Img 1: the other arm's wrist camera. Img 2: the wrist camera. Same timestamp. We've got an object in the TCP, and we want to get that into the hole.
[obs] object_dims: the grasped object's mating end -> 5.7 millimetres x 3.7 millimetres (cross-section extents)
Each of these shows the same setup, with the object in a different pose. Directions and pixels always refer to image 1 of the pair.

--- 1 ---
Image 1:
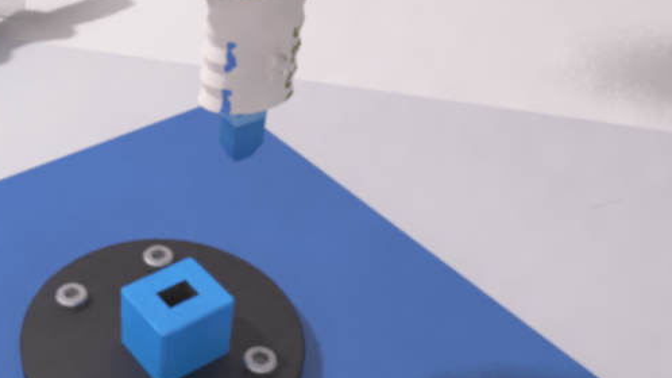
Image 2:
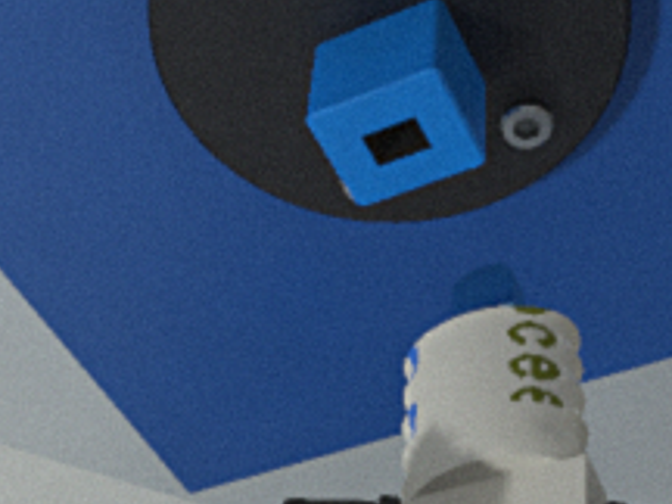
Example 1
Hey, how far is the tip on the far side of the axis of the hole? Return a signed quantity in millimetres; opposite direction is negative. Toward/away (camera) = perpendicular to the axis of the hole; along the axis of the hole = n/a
+6.4

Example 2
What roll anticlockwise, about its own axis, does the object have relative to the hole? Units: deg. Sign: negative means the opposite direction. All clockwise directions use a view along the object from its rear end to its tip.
-2

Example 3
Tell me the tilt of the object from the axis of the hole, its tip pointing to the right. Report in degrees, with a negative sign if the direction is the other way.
0

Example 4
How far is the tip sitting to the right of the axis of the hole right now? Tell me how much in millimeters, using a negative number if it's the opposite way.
+8.3
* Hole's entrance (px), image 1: [177, 293]

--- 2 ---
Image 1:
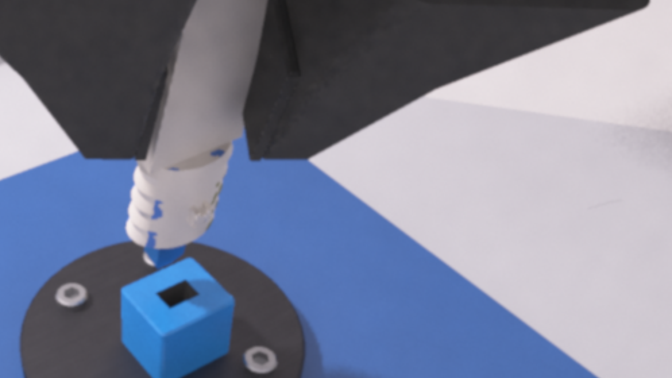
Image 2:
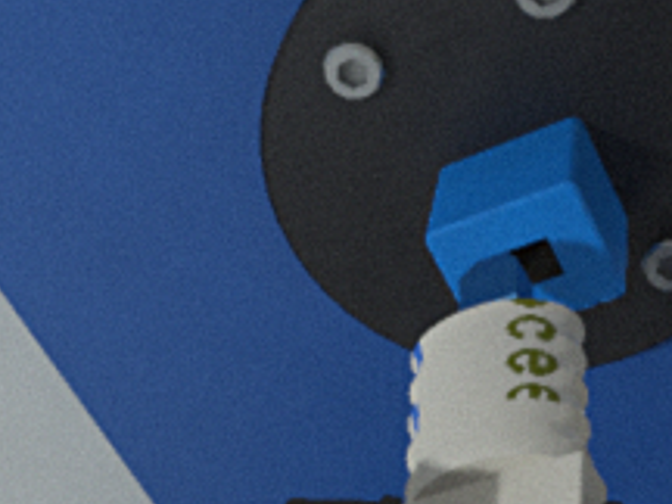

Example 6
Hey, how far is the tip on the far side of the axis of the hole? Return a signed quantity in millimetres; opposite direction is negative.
+2.7

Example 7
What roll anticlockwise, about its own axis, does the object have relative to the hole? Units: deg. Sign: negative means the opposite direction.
0

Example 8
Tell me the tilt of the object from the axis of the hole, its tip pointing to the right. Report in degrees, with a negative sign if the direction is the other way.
-7

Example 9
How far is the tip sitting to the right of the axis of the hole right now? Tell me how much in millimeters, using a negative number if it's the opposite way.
-3.0
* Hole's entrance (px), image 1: [177, 293]

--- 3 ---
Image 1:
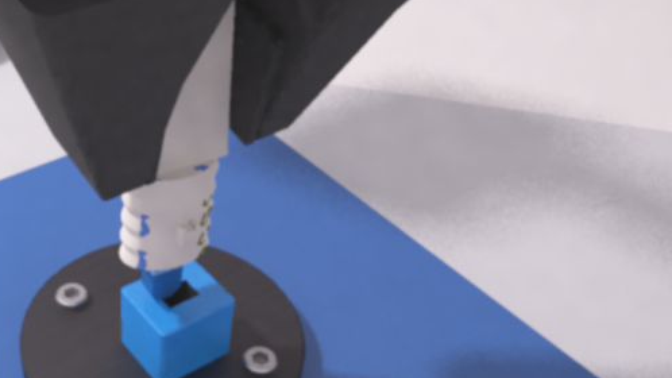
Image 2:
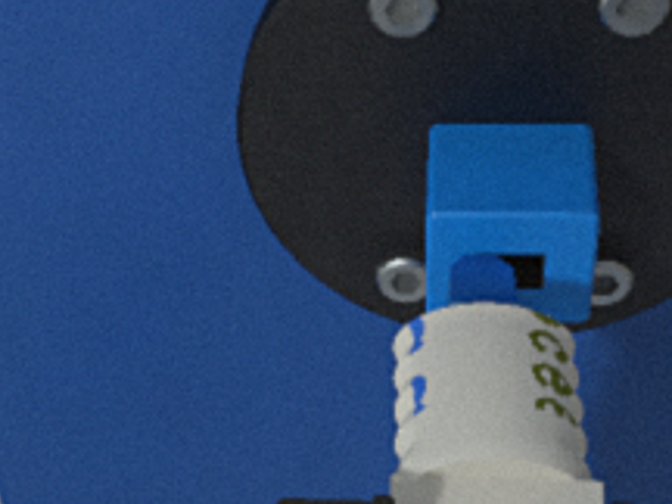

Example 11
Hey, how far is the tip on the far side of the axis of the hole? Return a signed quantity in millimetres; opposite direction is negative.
-0.8

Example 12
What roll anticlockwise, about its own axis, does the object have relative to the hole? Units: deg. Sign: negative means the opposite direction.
-4

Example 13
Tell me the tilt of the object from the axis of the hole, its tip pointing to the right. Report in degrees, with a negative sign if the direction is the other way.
-2

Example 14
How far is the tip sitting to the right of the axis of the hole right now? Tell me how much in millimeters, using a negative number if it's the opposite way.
-3.1
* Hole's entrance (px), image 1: [177, 293]

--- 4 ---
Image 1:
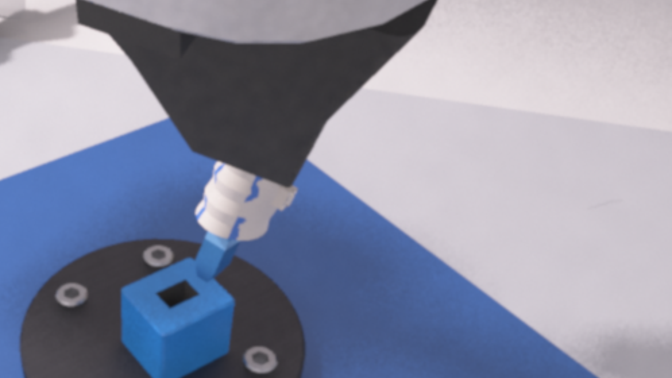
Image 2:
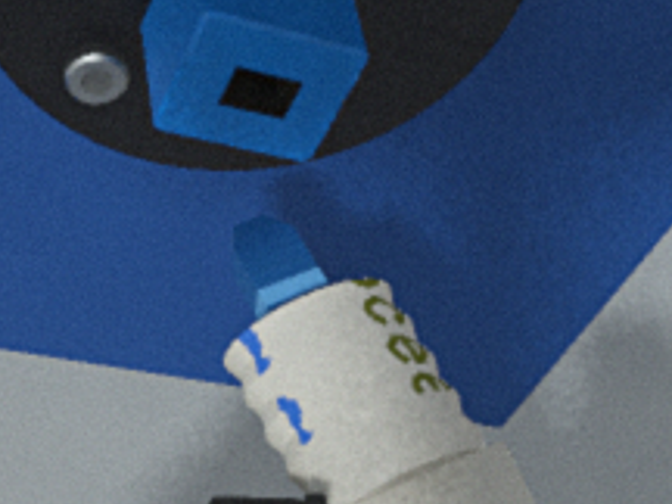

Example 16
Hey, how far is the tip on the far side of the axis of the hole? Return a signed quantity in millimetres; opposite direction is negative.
-5.2

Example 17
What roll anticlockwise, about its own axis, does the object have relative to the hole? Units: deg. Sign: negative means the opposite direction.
+22

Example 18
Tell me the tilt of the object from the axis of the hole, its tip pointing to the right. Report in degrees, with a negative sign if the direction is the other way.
-17

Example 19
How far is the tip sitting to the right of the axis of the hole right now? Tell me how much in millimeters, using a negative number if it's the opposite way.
+4.5
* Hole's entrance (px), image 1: [177, 293]
